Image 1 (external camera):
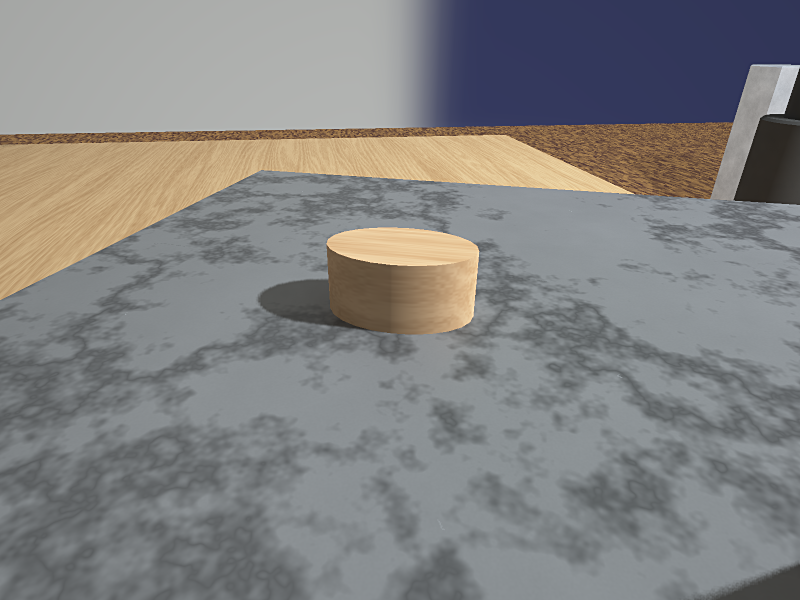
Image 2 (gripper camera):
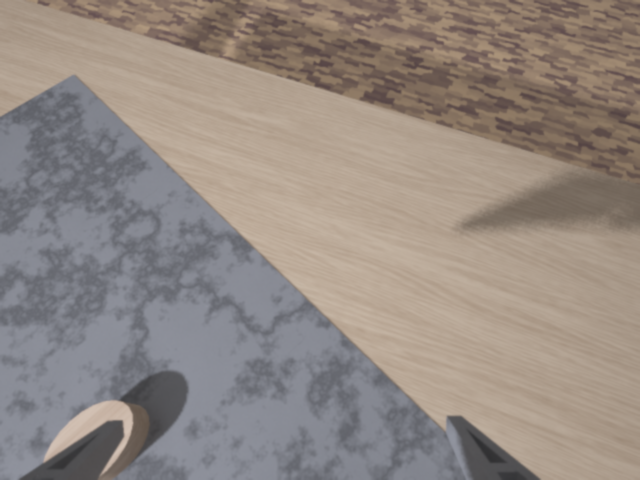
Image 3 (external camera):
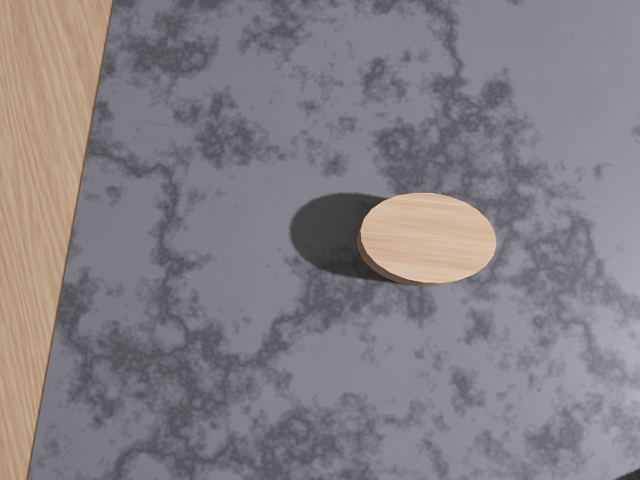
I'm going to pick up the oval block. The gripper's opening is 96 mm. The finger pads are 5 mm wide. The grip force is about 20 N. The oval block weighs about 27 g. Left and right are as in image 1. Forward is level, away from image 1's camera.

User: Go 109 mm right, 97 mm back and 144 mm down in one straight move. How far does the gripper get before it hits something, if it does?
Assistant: All the way
